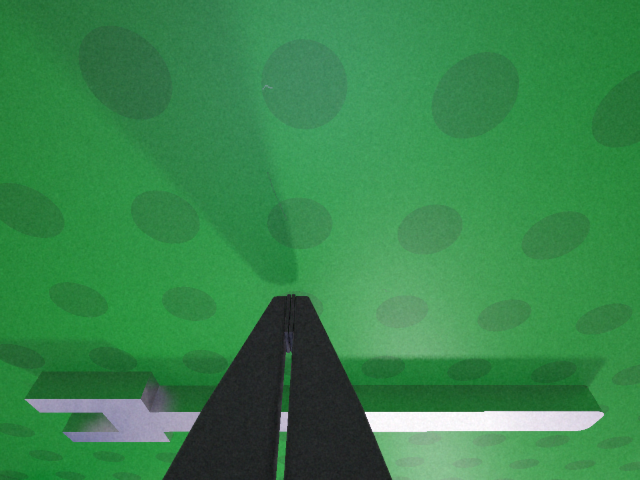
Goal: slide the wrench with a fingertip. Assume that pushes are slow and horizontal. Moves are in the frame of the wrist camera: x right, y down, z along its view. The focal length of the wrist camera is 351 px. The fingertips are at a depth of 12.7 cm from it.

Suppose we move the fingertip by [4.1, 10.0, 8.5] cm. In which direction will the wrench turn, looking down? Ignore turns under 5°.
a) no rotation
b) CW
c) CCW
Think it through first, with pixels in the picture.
The push goes from [292, 304] to [370, 443].
In the picture, it goes mostly down.
The center of mass is at [300, 408].
The push's line passes right of the center of mass.
Pushing down, right of the center of mass, turns it clockwise.
Answer: b
